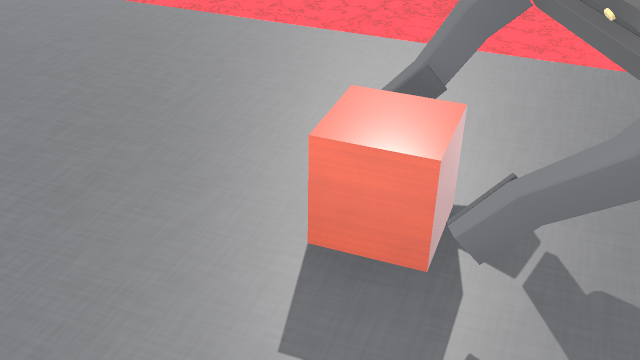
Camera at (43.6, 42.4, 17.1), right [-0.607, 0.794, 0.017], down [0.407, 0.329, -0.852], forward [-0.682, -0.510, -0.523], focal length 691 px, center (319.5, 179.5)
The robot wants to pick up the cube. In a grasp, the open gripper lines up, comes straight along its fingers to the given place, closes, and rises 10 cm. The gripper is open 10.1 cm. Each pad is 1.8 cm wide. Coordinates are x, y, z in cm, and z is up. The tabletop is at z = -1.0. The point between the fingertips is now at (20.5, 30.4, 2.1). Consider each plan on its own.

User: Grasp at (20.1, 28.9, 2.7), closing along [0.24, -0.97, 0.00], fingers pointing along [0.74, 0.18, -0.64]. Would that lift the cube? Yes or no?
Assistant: Yes

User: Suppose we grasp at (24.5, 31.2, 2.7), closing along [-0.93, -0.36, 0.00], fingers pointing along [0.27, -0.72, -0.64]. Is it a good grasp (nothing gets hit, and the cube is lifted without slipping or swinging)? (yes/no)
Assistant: no

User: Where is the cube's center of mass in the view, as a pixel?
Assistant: (387, 173)
